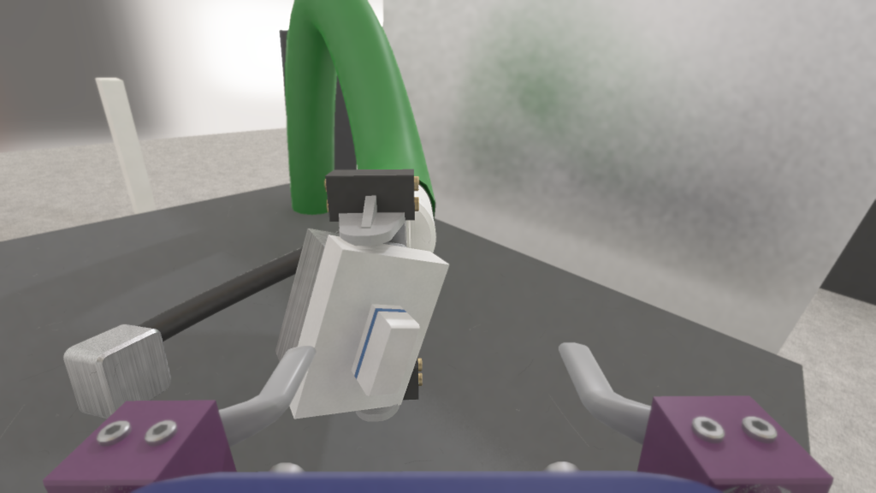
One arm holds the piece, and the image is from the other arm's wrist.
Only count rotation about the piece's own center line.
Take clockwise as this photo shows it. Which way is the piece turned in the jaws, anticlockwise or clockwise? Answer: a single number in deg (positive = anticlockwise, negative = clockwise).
-19
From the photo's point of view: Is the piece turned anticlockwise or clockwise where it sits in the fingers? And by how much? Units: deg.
clockwise, 19°
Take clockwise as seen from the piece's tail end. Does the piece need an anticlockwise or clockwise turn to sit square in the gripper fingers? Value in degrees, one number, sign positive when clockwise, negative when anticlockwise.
19
